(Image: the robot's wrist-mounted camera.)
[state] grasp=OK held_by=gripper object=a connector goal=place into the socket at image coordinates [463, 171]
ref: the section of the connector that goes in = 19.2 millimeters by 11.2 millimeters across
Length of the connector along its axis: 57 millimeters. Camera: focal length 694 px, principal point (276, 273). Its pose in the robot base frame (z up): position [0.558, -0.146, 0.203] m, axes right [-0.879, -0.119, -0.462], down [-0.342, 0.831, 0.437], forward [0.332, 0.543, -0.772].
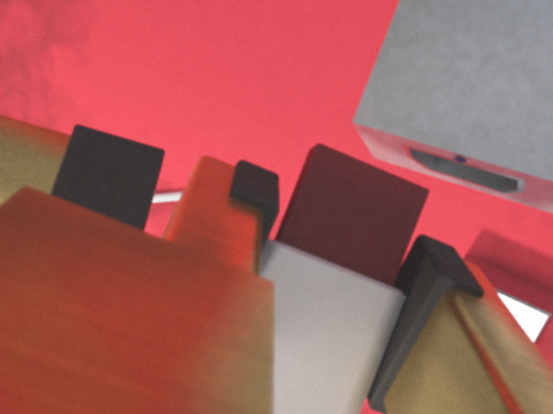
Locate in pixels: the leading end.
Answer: (365, 169)
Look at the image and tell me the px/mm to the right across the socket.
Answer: 5.6
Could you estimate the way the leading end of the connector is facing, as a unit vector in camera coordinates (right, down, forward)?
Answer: [0.36, -0.93, 0.00]
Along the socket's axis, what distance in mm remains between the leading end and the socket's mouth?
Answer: 8.9 mm
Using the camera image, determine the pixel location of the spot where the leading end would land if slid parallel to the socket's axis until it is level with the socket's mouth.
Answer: (385, 118)
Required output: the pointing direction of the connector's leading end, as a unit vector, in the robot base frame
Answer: [0.00, -0.82, -0.58]
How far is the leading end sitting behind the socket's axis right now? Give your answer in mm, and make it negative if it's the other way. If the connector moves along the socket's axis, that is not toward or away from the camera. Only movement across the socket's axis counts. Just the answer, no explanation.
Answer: -16.7
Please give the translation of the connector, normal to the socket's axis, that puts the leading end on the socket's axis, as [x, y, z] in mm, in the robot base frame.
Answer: [-11.9, 11.3, -15.9]
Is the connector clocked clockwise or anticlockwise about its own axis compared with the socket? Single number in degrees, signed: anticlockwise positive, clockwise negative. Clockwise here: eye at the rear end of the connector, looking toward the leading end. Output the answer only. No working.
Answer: -28
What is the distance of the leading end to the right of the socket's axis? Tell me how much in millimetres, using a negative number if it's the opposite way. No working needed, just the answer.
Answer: -15.6
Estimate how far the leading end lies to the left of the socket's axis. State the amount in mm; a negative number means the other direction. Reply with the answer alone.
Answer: +15.6
